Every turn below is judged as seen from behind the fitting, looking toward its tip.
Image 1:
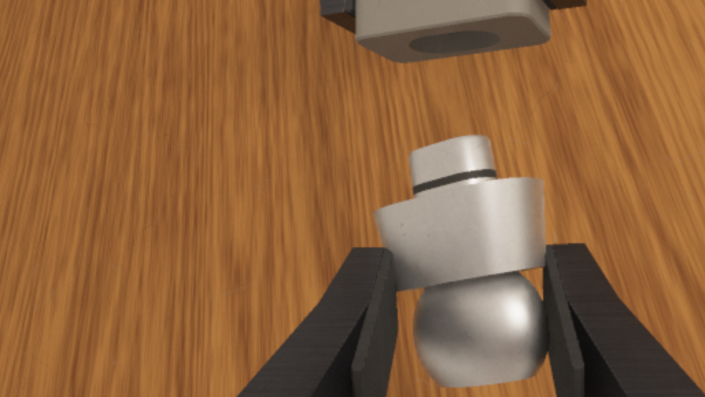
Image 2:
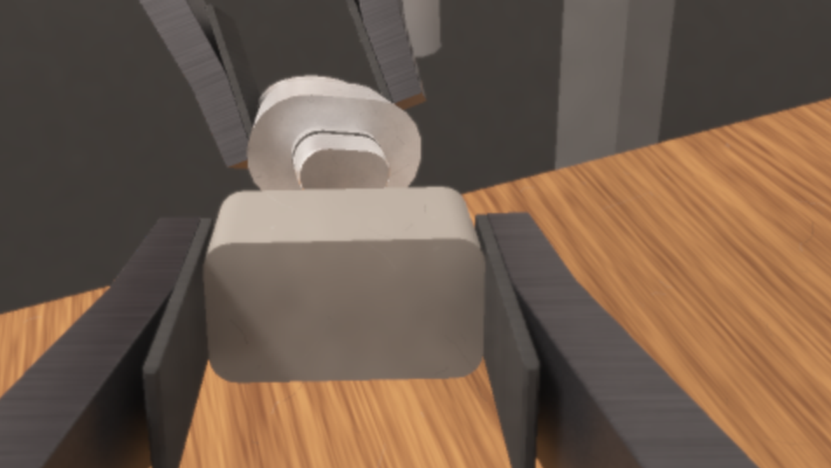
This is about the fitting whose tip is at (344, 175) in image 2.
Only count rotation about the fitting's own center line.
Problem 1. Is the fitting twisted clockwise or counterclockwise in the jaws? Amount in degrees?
Counterclockwise, 30 degrees
